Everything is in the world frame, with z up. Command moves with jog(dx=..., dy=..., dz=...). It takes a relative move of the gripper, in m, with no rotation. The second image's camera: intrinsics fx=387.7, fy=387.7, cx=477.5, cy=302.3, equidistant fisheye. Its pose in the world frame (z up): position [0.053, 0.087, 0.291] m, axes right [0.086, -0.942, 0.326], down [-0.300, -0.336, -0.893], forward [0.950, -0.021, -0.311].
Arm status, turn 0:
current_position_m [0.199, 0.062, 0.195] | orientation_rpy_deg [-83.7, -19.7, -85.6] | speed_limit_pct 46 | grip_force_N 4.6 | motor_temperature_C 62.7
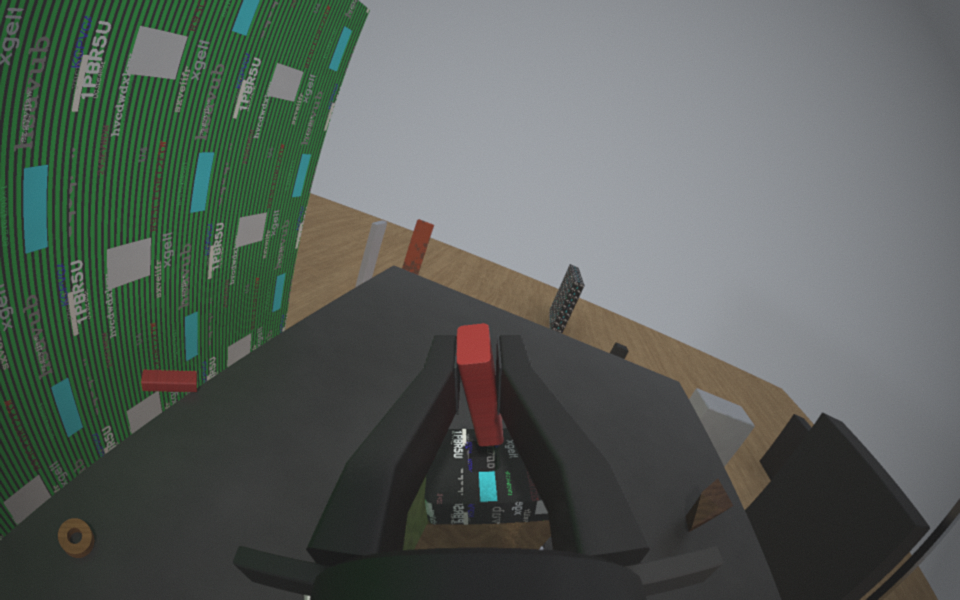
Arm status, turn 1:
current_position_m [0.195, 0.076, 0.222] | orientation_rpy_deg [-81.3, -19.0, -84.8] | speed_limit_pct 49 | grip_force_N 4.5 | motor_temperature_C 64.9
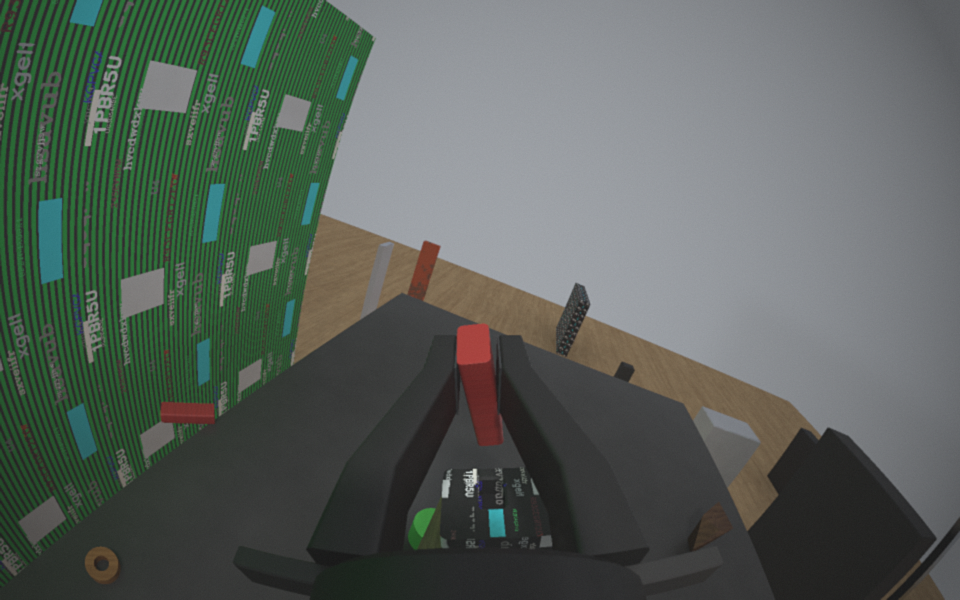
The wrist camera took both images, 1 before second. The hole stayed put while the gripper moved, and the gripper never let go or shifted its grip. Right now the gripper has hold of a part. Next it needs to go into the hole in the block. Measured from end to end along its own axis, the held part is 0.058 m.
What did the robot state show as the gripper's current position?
[0.195, 0.076, 0.222]

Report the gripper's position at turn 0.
[0.199, 0.062, 0.195]

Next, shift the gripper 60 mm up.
jog(dx=0.000, dy=0.000, dz=0.060)

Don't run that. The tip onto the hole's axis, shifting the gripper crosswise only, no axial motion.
jog(dx=-0.001, dy=-0.002, dz=0.000)
